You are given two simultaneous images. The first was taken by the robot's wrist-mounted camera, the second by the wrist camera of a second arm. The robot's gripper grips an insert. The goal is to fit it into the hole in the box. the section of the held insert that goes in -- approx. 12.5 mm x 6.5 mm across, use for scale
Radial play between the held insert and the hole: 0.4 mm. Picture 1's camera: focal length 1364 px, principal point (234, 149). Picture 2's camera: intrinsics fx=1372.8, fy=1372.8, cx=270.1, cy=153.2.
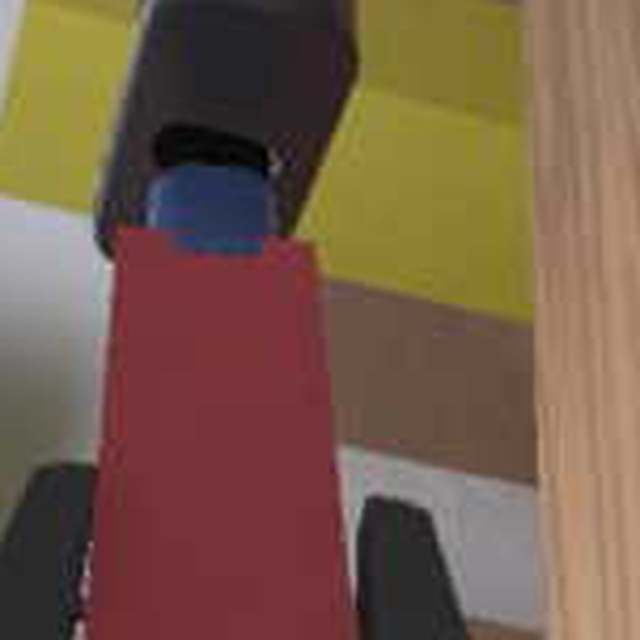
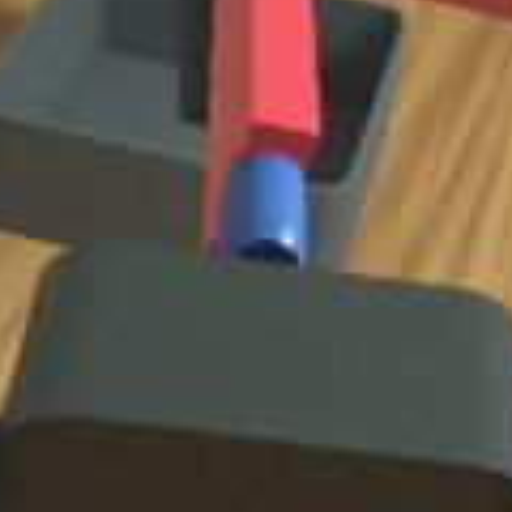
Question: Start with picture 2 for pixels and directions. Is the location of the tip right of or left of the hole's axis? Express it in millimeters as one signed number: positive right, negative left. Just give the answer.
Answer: -2.0

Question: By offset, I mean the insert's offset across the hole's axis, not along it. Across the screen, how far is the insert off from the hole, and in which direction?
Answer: 2.0 mm to the left

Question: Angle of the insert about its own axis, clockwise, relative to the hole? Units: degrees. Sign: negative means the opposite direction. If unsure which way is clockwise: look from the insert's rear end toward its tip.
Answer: -9

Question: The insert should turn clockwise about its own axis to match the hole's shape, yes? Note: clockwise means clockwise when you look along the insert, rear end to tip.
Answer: Yes

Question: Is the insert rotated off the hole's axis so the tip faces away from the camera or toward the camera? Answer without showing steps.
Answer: Toward

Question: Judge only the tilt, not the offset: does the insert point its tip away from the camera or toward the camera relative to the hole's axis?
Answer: Toward

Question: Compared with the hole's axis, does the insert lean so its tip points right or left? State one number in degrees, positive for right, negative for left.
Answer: 4

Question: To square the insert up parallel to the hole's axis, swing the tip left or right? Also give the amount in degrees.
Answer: Left, 4 degrees

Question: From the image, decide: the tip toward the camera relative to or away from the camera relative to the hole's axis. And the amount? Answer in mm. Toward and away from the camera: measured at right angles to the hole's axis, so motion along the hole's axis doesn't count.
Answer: Toward, 0.2 mm
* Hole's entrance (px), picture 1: (213, 157)
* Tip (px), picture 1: (212, 188)
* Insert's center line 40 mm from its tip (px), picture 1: (215, 505)
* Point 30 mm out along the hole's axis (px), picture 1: (192, 369)
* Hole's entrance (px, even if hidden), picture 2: (276, 352)
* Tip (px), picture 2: (258, 285)
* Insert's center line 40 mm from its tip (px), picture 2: (258, 40)
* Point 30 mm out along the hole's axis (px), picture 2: (293, 128)
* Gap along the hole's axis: 7.3 mm
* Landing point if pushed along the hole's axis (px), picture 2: (252, 348)
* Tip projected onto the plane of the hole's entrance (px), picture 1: (217, 143)
